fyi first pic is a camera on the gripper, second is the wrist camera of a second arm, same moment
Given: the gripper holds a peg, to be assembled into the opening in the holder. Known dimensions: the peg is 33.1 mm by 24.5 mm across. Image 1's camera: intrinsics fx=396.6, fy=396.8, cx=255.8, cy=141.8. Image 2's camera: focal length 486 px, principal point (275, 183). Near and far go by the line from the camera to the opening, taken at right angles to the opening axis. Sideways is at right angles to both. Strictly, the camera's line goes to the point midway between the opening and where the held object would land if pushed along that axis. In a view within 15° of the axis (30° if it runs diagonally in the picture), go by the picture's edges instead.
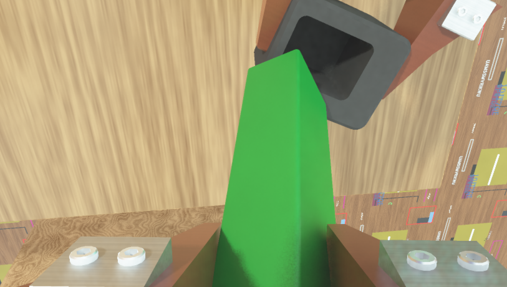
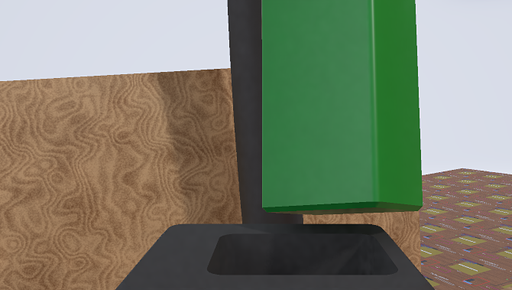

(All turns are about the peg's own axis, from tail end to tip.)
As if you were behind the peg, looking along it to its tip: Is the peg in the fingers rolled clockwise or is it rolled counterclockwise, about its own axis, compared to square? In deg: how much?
counterclockwise, 25°
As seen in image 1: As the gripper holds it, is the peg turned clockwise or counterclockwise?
counterclockwise
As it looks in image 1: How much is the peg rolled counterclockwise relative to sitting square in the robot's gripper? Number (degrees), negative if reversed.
+25
